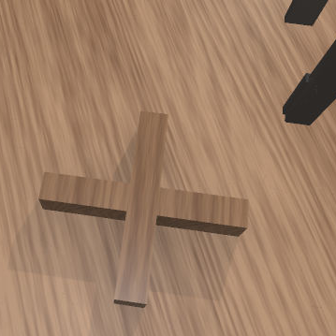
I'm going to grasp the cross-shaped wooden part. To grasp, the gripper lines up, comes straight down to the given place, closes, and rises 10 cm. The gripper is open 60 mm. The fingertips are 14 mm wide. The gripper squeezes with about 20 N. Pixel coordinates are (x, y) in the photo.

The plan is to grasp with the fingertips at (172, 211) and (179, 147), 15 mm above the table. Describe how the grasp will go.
A finger hits the cross-shaped wooden part on the way in.
